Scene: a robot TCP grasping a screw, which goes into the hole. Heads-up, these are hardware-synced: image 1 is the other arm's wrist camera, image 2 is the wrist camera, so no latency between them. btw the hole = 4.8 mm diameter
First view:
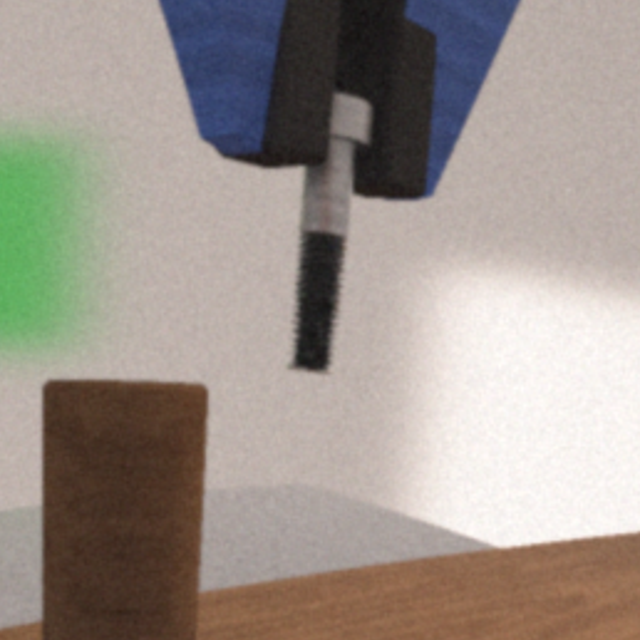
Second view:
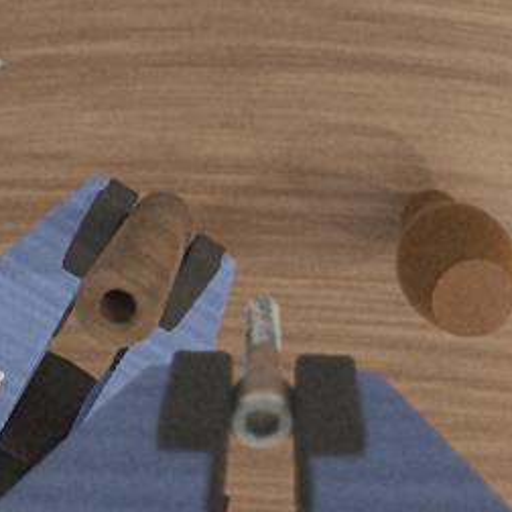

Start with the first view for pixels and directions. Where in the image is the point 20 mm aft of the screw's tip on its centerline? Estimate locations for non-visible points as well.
[331, 135]
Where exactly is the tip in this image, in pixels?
[310, 371]
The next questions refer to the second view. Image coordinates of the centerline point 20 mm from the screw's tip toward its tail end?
[262, 404]
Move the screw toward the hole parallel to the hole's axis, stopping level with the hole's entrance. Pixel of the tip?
[263, 304]
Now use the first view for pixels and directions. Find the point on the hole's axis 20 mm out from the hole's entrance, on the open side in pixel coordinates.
[134, 97]
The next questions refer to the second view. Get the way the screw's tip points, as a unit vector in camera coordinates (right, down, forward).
[0.01, -0.56, 0.83]
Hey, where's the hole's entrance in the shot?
[116, 309]
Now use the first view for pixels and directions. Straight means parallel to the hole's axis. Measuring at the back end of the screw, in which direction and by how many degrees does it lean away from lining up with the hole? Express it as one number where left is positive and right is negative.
-2°
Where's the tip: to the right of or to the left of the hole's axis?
right
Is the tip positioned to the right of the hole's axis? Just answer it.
yes
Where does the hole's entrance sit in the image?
[126, 380]
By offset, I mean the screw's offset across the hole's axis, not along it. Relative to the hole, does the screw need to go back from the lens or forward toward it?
Forward toward the lens, 12.3 mm.
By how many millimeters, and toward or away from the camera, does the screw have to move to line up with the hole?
12.3 mm toward the camera.
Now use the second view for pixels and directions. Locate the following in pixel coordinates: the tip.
[262, 309]
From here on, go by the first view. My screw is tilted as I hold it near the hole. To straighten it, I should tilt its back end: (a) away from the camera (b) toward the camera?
a
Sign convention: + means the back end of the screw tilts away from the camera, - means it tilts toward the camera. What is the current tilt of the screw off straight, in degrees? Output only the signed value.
-2
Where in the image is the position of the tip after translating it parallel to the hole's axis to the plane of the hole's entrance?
[309, 389]
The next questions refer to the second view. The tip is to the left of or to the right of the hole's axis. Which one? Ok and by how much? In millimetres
right, 17.1 mm
